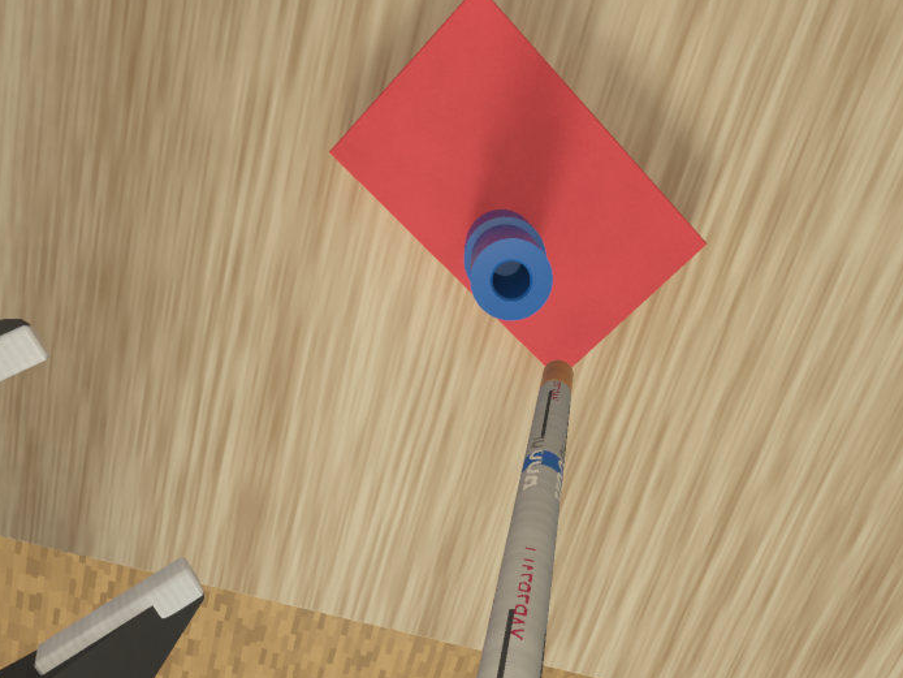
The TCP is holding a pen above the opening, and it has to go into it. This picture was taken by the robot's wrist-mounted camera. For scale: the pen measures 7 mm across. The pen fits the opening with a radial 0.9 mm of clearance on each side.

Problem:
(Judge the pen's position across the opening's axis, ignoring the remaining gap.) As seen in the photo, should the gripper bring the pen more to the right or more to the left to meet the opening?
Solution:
It should bring it more to the left.

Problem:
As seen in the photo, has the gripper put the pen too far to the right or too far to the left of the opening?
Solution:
It has put it too far to the right.

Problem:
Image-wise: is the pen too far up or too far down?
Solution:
Too far down

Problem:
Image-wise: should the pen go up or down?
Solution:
Up

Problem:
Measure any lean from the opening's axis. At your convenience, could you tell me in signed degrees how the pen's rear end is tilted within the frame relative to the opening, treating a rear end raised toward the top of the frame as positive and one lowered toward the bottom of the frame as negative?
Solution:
-4°

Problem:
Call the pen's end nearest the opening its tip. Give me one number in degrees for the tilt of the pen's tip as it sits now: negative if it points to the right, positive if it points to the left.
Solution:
-10°
